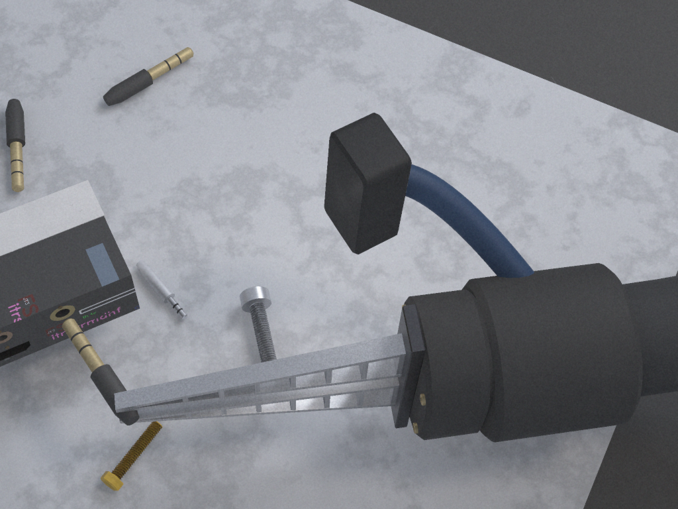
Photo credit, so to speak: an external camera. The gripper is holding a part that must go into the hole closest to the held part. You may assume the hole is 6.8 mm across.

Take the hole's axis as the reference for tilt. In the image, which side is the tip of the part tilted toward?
Left
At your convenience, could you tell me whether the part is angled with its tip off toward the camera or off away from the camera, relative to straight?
Away
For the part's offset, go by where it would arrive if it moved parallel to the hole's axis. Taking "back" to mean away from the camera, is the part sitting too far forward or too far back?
too far forward
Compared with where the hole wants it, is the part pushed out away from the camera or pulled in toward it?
Pulled in
